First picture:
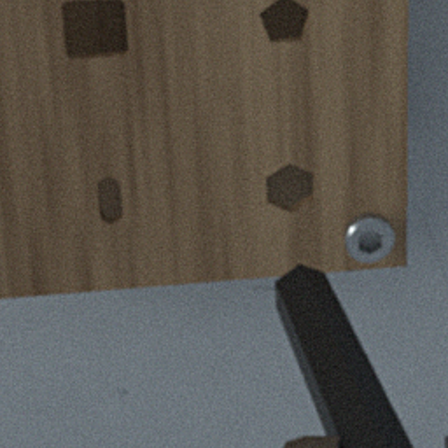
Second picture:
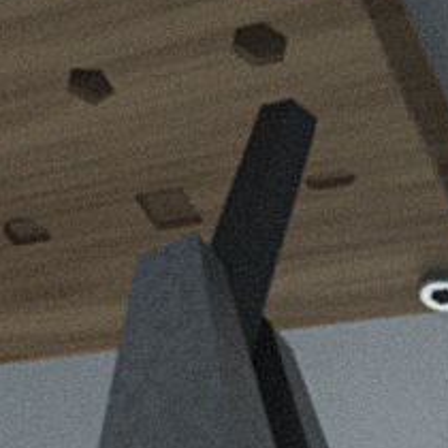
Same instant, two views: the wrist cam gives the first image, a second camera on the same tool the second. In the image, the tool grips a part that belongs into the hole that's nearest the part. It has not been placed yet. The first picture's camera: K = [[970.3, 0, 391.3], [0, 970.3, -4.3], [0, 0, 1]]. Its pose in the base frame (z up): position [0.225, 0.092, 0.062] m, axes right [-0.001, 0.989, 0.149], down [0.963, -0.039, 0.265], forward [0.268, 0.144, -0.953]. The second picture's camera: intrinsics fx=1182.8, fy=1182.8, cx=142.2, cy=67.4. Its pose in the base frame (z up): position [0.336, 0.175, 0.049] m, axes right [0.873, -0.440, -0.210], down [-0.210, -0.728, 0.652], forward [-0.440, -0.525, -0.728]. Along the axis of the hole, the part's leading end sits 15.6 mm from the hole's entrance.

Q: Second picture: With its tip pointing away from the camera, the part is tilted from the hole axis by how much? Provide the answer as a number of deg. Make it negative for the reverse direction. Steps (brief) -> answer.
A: Tip at (287, 124)
20 mm back along its center line: (249, 239)
If it were straight, that would be at (261, 267)
The difference has a component of 21.6 px toward the camera
At about 6.72 px/mm, that's 21.6 / 6.72 = 3.2 mm
Its back end leans asin(3.2 / 20) = 9° that way, so its tip points away from the camera
So: 9
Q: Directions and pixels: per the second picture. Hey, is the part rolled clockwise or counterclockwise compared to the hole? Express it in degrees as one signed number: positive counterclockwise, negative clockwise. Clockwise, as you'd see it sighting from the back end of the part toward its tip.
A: 0
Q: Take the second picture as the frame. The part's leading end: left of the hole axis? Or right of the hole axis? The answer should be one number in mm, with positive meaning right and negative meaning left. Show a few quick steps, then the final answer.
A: Tip at (287, 124), hole at (259, 45)
Gap along the axis ≈ 15.6 mm
Pushed straight in, it lands at (303, 33)
Its miss has a component of 40.7 px right
Scale that way ≈ 8.44 px/mm
Offset = 40.7 / 8.44 = 4.8 mm
So: 4.8
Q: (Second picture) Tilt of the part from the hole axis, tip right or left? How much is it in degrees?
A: 5° right
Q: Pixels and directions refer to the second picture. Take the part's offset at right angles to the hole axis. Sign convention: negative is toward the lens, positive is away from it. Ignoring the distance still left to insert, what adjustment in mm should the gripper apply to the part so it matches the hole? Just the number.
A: 3.1
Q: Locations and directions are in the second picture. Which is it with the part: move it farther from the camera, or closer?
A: Move it farther from the camera, 3.1 mm.
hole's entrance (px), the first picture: (290, 188)
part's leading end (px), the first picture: (299, 288)
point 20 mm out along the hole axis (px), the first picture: (298, 266)
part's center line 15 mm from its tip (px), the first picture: (333, 362)
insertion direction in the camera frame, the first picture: [-0.15, -0.26, 0.95]
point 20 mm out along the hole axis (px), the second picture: (233, 163)
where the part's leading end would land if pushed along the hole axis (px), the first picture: (293, 226)
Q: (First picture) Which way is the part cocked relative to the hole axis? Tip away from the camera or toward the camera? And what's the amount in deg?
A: 1° toward
